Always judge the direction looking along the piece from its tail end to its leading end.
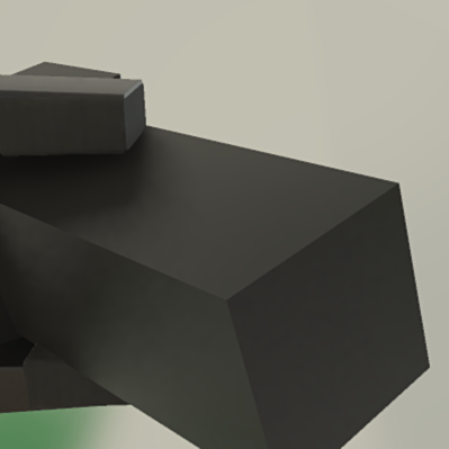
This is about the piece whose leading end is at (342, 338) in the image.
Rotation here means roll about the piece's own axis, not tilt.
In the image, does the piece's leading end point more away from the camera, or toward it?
Toward
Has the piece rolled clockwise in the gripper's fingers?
Yes
